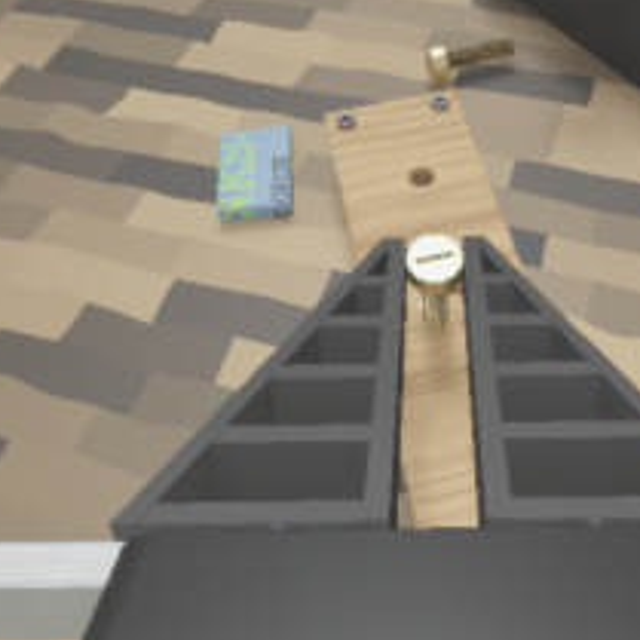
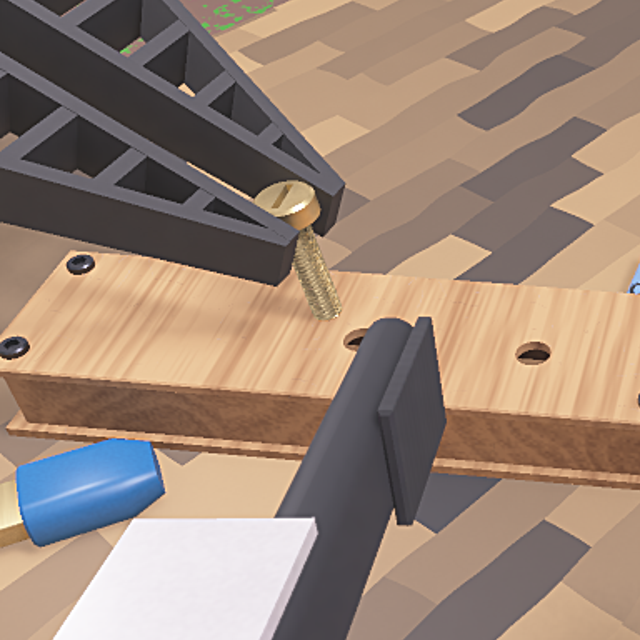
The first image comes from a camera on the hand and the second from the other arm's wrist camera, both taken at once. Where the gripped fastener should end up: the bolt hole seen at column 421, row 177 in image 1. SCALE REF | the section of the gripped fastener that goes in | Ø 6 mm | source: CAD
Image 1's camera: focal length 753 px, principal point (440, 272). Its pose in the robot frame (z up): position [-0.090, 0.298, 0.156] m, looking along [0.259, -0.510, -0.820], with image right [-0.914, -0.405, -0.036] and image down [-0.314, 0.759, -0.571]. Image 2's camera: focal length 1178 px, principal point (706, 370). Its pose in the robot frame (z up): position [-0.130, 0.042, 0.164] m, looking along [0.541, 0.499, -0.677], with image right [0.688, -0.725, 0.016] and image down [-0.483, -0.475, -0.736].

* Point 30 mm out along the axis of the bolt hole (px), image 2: (519, 227)
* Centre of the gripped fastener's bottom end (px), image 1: (435, 321)
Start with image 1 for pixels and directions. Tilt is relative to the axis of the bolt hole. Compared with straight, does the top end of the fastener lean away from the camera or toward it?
toward
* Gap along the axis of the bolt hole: 0.4 mm
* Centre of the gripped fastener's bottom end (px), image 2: (328, 312)
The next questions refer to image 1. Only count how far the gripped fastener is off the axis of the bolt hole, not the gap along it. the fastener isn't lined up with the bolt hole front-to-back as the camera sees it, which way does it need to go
back, away from the camera
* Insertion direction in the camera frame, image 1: [0.04, 0.57, 0.82]
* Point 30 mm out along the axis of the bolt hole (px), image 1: (414, 87)
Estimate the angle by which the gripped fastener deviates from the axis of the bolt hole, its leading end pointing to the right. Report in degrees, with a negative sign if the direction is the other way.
-2
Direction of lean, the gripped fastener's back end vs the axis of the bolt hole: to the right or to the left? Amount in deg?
2° right
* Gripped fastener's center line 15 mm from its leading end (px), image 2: (304, 252)
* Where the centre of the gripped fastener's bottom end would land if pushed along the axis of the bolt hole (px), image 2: (328, 313)
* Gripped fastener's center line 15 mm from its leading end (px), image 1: (434, 289)
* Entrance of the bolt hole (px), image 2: (533, 353)
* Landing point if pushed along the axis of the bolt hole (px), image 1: (435, 322)
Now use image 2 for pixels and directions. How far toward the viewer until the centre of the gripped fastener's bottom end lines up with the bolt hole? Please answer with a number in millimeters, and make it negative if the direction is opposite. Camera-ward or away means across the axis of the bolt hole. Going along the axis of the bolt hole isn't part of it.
22.7
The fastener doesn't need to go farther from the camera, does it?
No, it doesn't.
